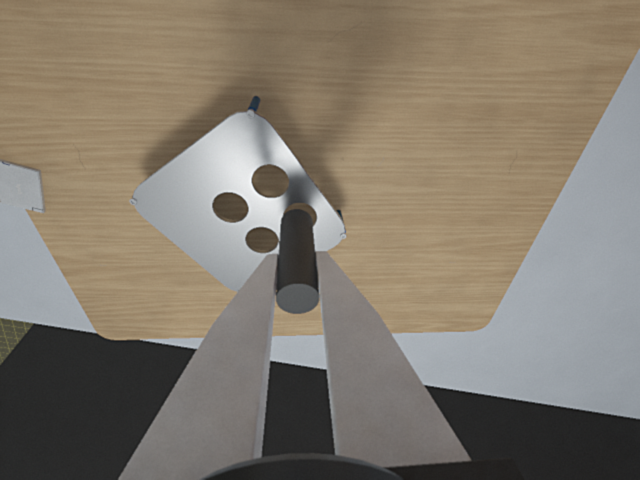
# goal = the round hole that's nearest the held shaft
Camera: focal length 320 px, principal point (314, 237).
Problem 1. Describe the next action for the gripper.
Shift the held shaft 2.3 mm right and 2.2 mm away from the camera. Then slide it straight in.
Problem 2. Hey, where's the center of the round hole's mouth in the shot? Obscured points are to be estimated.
(299, 217)
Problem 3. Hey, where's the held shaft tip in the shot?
(296, 222)
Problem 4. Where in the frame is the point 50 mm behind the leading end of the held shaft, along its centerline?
(297, 275)
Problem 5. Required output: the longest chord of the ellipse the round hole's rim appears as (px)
35 px
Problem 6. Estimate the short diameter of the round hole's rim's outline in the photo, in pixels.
29 px
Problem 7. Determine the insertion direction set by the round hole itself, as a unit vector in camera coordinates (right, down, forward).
[-0.05, -0.59, 0.81]
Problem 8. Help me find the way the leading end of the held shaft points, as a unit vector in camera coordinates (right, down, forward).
[-0.05, -0.59, 0.81]
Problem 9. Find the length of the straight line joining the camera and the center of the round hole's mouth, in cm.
21.8 cm
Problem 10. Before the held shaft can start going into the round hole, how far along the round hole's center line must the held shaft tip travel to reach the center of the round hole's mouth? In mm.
9.3 mm
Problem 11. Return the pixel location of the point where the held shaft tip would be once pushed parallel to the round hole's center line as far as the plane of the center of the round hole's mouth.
(296, 215)
